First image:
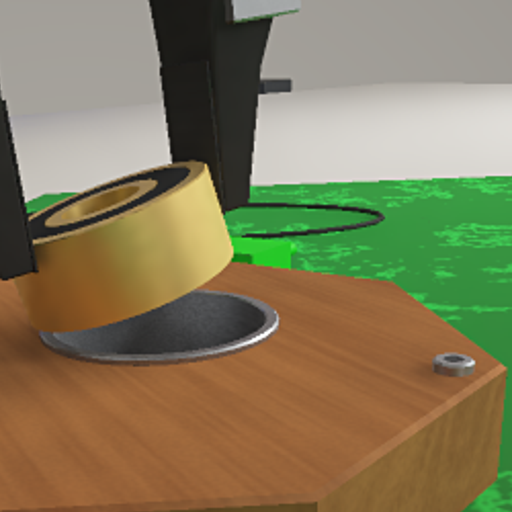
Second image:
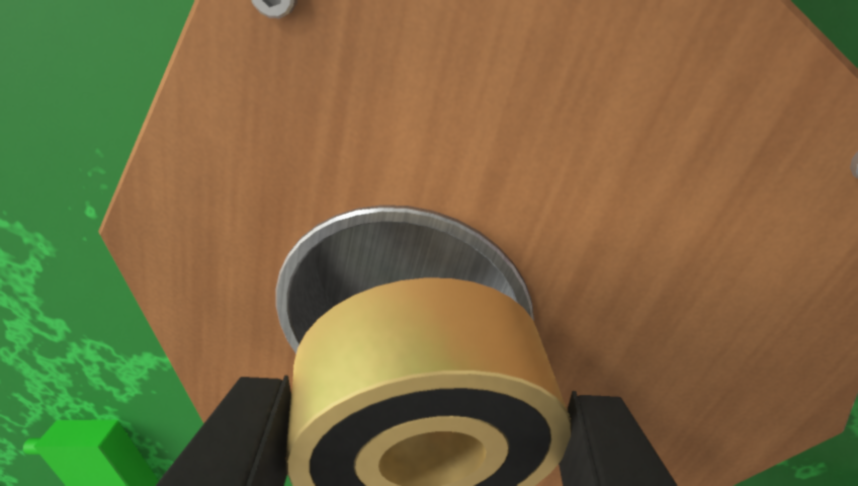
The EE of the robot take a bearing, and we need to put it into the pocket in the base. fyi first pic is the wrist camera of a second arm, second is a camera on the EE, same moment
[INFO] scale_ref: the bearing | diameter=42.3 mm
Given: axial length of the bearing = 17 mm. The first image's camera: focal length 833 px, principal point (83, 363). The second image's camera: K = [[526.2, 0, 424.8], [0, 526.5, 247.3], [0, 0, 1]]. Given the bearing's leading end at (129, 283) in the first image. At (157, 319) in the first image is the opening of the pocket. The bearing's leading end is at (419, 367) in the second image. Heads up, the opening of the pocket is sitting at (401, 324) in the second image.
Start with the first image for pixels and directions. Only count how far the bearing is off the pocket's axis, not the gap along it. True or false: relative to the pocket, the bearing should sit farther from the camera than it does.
True

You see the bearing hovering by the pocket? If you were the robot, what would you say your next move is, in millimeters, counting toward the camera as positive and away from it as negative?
-0.6 mm

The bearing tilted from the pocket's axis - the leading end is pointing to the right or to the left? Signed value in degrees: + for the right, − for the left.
16

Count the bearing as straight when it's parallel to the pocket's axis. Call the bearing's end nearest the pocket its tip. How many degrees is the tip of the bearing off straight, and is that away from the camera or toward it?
2°, away from the camera

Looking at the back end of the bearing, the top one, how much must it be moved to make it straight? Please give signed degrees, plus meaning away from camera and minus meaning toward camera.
+2°
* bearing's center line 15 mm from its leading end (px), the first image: (104, 212)
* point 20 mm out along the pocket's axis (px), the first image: (152, 220)
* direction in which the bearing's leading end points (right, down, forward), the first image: [0.35, 0.88, 0.34]
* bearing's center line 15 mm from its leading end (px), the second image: (430, 448)
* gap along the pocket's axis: 7.9 mm
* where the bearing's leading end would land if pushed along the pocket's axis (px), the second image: (425, 336)
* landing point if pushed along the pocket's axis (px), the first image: (132, 321)
